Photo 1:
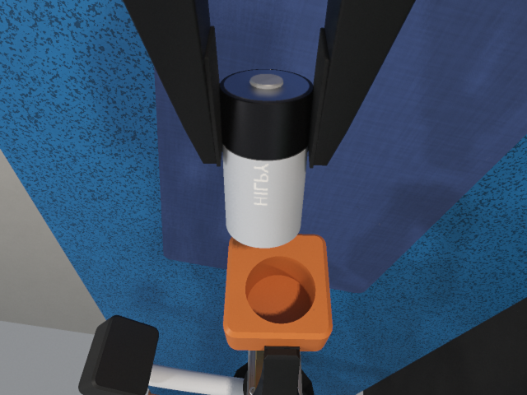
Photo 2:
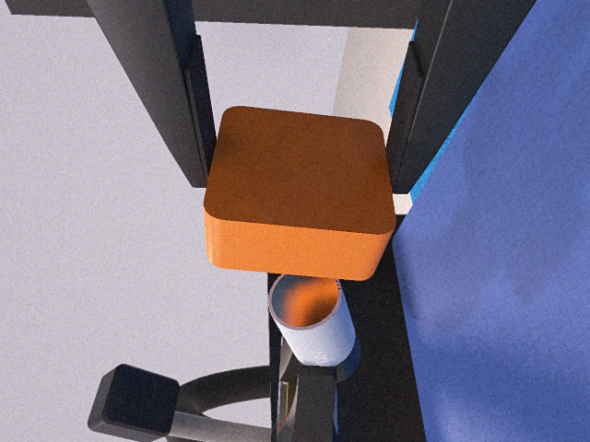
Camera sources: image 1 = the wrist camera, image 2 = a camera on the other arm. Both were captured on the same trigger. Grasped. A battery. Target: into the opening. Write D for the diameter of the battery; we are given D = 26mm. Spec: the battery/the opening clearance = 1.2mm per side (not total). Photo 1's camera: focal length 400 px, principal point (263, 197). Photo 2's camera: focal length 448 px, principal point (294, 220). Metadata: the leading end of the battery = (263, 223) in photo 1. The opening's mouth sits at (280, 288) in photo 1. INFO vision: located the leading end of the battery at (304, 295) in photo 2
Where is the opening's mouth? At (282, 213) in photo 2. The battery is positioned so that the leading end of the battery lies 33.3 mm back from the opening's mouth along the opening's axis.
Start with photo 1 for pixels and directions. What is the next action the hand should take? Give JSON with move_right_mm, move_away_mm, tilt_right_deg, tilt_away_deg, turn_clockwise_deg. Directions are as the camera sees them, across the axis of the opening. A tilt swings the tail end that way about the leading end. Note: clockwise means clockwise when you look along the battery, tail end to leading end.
{"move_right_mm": 7.9, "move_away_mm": -10.6, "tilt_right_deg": 1, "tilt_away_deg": -20, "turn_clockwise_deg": 0}
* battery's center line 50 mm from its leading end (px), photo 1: (266, 83)
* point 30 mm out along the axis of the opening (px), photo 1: (284, 256)
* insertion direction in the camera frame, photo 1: [-0.01, 0.55, 0.83]
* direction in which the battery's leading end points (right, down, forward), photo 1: [-0.02, 0.80, 0.59]
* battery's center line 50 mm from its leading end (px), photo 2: (330, 353)
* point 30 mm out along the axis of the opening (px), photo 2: (274, 269)
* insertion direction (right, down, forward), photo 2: [0.11, -0.63, -0.77]
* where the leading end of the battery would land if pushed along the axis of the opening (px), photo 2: (319, 236)
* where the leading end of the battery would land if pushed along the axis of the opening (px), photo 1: (262, 262)
